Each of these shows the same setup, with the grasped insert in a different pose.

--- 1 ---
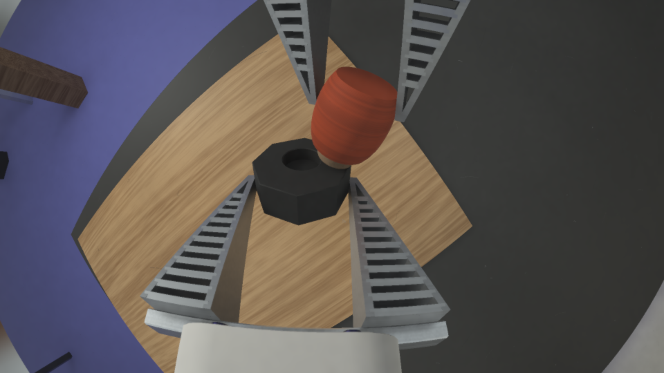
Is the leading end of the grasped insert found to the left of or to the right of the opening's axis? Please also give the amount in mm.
Right, 14.2 mm
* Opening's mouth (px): (302,158)
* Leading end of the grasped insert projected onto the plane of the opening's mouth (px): (335,160)

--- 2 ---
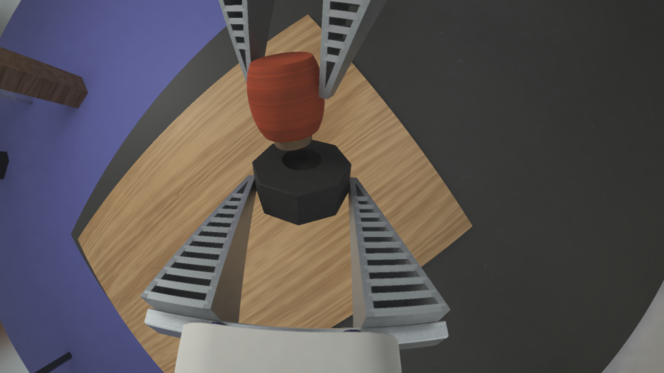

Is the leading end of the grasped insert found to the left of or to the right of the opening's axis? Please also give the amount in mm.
Left, 3.5 mm
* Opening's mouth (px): (302,158)
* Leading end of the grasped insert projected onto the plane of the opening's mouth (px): (294,154)

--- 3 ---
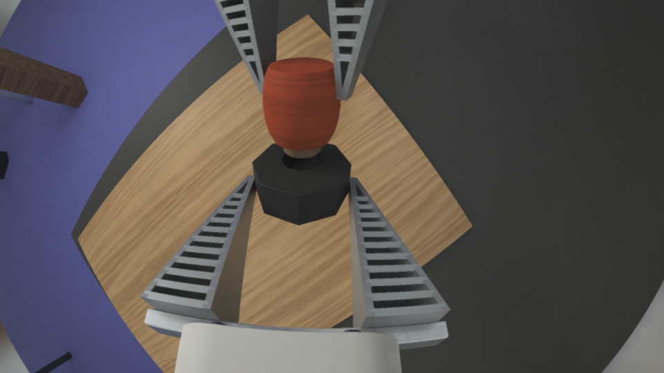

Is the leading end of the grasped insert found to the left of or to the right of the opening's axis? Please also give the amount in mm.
Right, 0.2 mm
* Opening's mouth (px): (302,158)
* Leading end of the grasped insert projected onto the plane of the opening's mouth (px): (302,158)

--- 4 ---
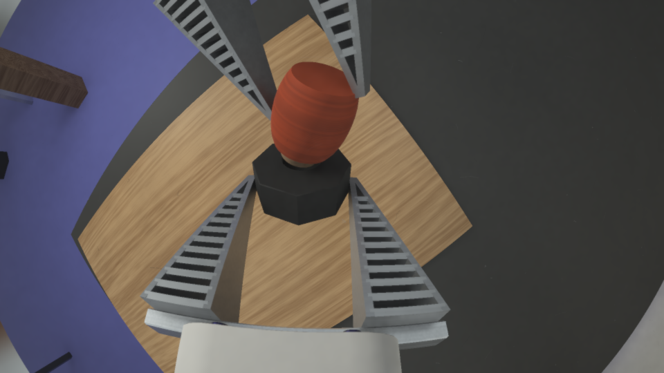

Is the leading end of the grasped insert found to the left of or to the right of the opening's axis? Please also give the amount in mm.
Left, 1.2 mm
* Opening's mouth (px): (302,158)
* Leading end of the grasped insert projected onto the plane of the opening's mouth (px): (299,163)

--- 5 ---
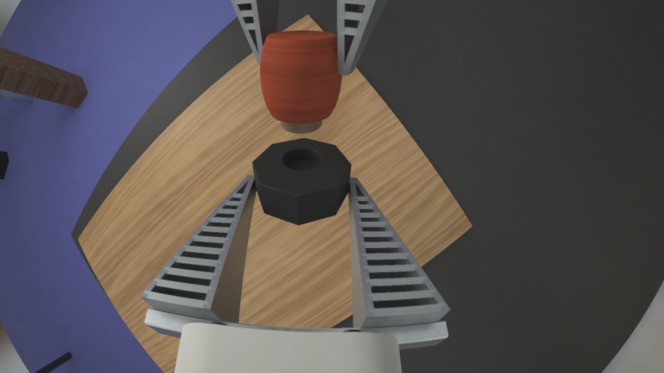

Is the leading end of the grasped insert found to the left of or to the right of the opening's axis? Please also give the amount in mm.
0.0 mm
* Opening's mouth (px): (302,158)
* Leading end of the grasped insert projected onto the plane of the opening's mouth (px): (302,158)

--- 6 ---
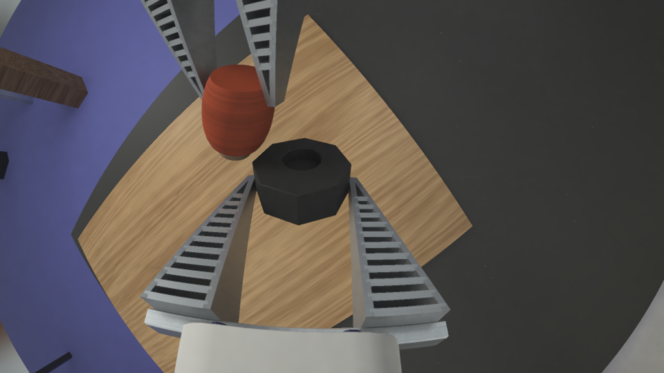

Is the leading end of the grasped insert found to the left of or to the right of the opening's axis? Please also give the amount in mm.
Left, 29.3 mm
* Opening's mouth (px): (302,158)
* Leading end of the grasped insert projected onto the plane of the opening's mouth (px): (235,153)

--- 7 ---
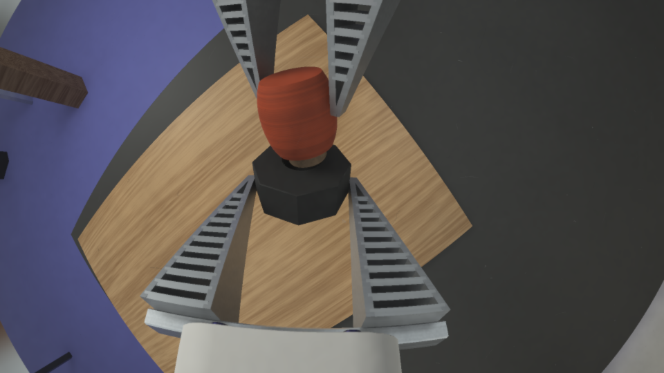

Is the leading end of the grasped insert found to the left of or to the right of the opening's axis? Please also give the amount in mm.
Right, 2.6 mm
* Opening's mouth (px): (302,158)
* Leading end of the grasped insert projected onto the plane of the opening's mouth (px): (308,160)

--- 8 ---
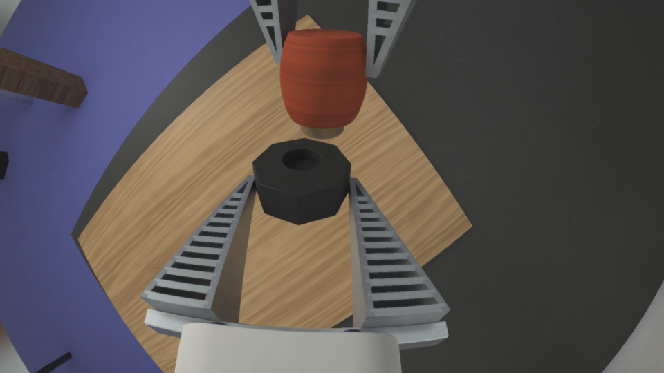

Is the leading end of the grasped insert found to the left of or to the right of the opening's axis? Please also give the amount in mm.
Right, 8.0 mm
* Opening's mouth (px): (302,158)
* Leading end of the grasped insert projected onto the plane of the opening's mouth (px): (321,167)
